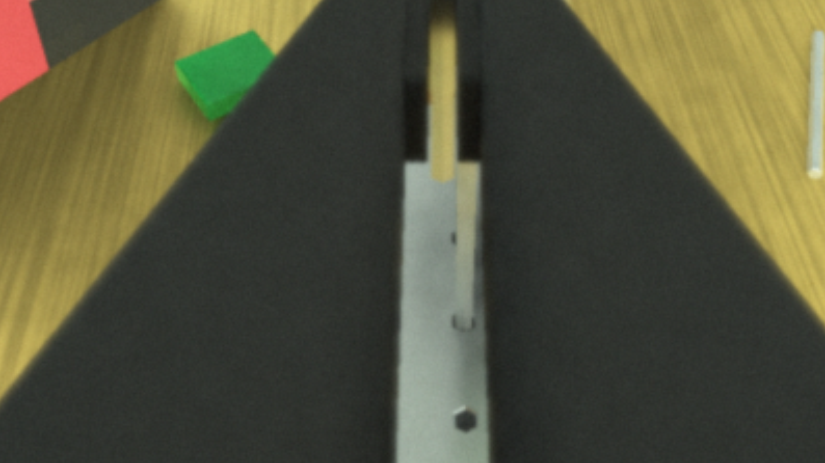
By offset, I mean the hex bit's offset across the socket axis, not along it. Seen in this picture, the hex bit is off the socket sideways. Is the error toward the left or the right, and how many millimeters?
Toward the left, 3.6 mm
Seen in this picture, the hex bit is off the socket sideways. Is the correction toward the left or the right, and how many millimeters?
Toward the right, 3.6 mm
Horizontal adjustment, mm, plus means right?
3.6 mm
